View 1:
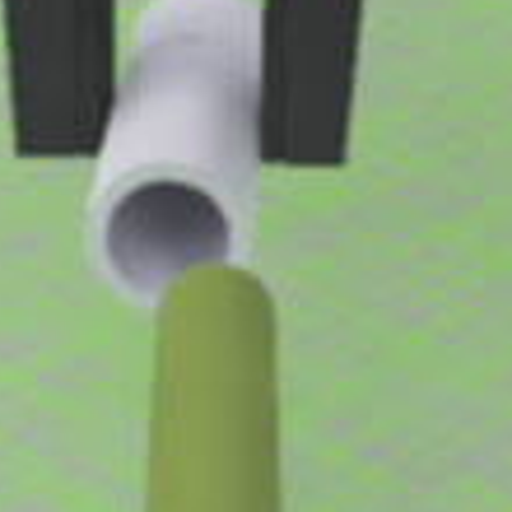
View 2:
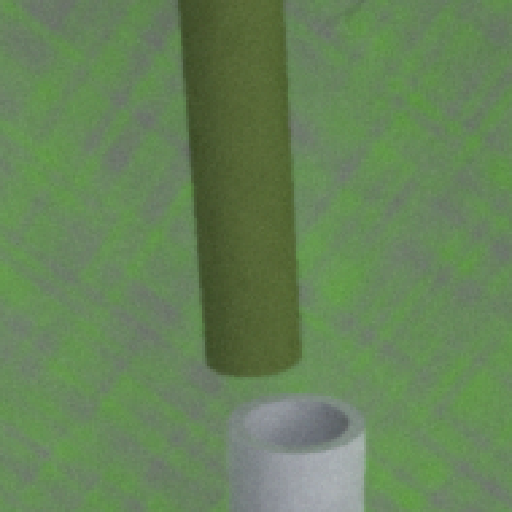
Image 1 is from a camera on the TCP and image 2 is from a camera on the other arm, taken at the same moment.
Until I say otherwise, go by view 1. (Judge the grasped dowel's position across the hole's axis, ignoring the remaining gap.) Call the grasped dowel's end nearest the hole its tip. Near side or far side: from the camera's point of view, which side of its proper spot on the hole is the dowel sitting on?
Far side

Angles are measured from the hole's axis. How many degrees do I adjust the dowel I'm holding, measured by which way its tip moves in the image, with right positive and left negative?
2.8°

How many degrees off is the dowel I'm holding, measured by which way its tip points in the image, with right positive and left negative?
-2.8°

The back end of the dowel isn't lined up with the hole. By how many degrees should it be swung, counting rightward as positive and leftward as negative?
-2.8°

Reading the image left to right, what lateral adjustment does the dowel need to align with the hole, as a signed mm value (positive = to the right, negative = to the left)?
-4.2 mm

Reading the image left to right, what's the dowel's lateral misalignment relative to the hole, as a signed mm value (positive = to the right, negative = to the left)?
+4.2 mm

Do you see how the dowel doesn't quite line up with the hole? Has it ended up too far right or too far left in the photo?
It's ended up too far right.
